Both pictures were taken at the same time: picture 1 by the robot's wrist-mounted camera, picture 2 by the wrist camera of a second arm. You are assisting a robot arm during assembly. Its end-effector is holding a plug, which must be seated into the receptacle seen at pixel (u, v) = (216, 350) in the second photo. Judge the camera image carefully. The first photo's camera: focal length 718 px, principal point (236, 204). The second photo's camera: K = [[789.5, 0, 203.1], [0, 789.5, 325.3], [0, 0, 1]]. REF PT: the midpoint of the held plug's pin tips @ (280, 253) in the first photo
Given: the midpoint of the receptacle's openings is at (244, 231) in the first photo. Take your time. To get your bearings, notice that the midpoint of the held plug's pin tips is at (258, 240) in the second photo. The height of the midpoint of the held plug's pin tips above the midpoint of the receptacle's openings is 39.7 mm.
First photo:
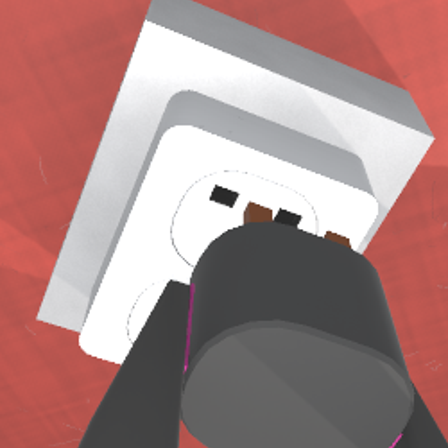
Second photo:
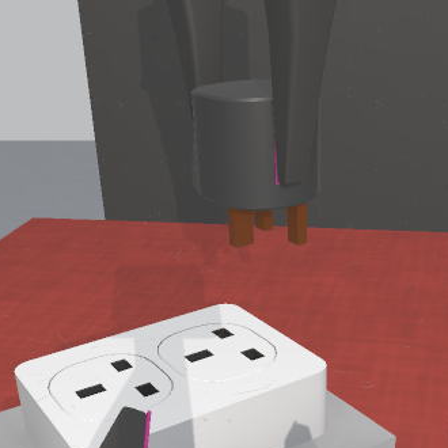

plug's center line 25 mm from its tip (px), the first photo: (286, 312)
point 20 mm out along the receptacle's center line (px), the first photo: (245, 267)
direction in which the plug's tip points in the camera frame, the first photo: [0.00, -0.49, 0.87]
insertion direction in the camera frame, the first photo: [-0.01, -0.52, 0.86]
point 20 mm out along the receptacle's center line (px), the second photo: (212, 302)
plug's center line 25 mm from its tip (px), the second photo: (256, 174)
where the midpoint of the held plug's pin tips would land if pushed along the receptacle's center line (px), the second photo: (262, 335)
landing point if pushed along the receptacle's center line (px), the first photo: (272, 179)
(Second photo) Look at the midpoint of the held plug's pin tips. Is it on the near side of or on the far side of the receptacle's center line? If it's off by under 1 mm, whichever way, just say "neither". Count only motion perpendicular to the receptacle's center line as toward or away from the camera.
far side
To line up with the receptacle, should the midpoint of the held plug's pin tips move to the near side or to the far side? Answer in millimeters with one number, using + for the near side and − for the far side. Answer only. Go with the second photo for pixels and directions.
10
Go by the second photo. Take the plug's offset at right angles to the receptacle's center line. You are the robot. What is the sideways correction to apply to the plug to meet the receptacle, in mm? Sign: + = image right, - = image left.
-18 mm
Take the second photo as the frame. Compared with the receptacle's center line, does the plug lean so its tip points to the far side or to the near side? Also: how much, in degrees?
2 degrees to the near side
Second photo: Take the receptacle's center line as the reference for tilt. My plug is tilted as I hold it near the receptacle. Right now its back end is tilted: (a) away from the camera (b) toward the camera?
a
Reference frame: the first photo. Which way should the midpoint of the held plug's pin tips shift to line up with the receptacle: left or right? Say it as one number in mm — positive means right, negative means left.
-10
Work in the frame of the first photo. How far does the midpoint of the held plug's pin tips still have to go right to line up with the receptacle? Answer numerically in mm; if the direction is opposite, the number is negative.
-10
